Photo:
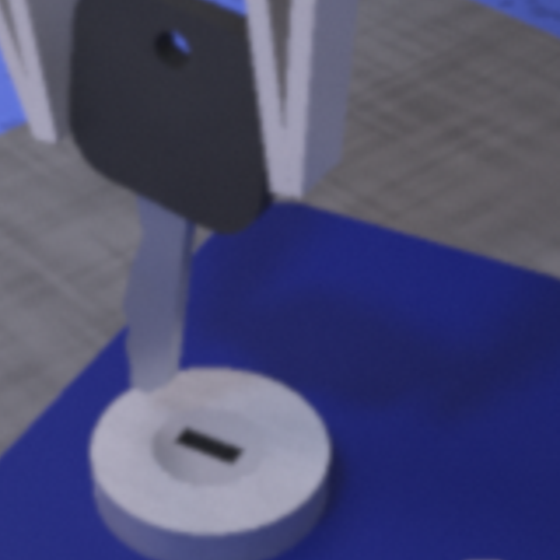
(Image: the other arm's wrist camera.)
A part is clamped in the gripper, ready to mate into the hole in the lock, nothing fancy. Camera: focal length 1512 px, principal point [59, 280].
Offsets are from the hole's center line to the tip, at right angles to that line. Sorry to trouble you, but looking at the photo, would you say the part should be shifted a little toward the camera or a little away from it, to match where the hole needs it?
toward
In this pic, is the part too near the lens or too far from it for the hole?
Too far
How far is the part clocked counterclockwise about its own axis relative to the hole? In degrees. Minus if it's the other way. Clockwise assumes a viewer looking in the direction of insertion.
-4
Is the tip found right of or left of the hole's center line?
left
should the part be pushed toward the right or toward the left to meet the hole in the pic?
toward the right
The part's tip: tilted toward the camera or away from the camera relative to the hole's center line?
away
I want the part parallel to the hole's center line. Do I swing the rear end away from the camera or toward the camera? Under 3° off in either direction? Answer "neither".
away
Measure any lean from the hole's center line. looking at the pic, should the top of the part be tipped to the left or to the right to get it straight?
left
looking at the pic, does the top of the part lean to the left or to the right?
right
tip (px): [144, 384]
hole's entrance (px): [208, 446]
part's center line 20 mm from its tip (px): [158, 255]
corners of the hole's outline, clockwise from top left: [185, 427], [245, 450], [232, 465], [173, 442]
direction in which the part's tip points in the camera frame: [-0.04, 0.74, 0.67]
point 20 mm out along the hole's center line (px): [204, 309]
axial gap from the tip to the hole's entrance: 4.1 mm
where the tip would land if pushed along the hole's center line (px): [145, 411]
